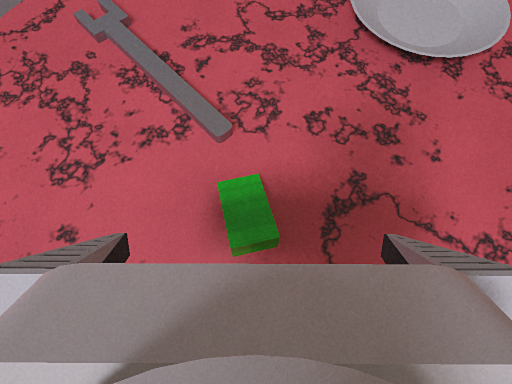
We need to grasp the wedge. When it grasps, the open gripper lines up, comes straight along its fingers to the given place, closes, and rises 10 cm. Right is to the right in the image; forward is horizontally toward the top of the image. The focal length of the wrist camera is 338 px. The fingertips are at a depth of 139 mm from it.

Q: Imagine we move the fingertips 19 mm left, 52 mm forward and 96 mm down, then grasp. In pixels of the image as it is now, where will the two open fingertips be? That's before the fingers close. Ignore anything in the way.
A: [158, 211] and [299, 211]

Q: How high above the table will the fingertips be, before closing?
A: 10 mm

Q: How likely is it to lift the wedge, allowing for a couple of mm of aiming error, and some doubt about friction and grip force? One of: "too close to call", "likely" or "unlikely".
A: likely

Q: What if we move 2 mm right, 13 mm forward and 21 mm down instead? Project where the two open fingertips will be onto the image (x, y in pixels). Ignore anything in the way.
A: [152, 230] and [367, 231]

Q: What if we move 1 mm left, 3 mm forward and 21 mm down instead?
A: [143, 250] and [364, 251]

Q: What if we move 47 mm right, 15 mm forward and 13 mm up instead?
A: [242, 197] and [505, 199]
